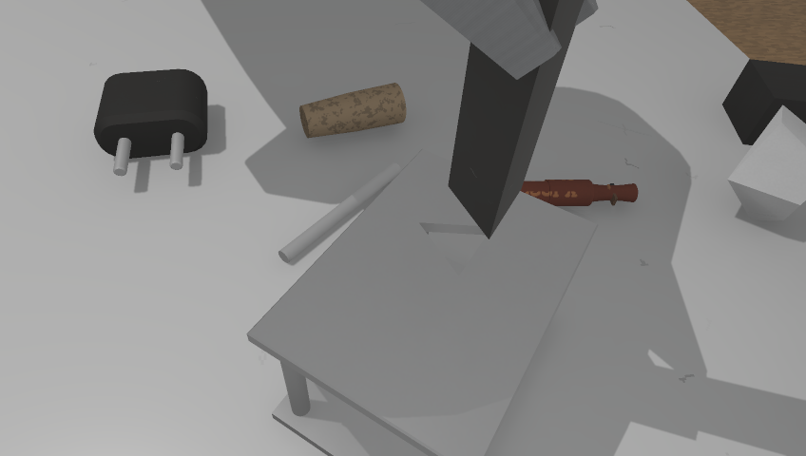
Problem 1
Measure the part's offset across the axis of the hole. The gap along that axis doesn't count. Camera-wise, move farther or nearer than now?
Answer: Farther
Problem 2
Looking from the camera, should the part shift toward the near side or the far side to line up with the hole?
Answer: Far side
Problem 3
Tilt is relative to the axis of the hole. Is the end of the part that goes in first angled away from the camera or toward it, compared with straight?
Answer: away
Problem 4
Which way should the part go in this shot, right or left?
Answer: It should go left.
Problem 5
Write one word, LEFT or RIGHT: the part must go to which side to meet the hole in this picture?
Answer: LEFT
